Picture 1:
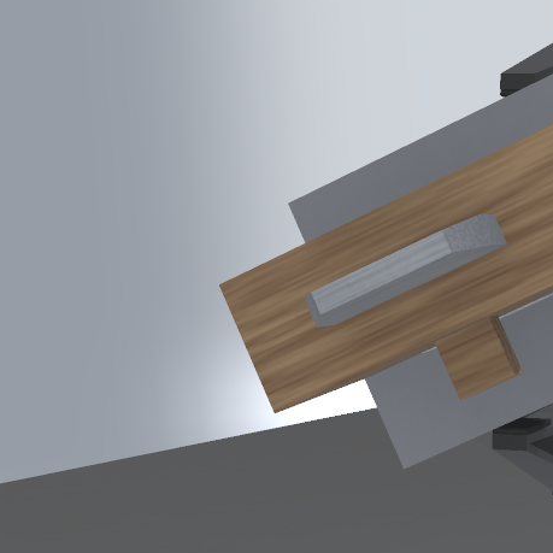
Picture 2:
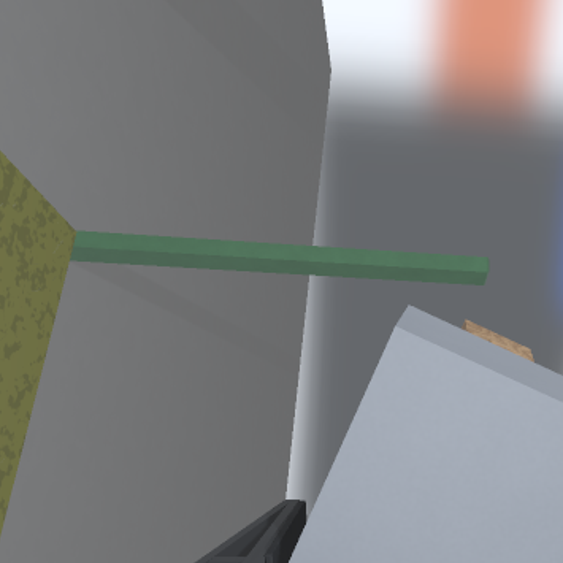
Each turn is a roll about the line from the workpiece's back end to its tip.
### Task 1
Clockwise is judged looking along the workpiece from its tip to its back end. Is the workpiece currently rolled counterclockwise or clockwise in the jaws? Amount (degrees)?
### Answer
Counterclockwise, 26°

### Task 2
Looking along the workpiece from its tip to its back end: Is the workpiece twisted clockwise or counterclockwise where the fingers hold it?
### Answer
Counterclockwise

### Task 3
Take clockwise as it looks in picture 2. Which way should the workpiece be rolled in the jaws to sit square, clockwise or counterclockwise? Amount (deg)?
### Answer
Counterclockwise, 26°

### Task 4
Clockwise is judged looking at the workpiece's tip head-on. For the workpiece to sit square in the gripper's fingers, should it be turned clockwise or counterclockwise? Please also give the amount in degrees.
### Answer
Clockwise, 26°
